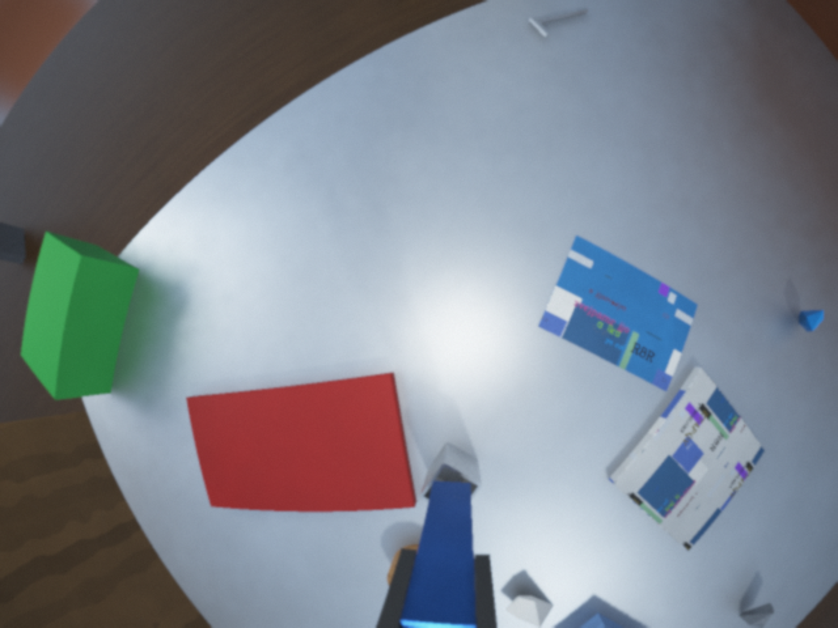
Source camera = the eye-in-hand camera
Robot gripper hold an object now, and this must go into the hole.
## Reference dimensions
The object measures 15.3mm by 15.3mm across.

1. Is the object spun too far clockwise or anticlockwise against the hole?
anticlockwise

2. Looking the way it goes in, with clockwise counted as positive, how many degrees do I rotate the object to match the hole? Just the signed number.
+29

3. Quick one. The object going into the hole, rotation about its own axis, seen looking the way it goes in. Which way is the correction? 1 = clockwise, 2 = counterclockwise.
1
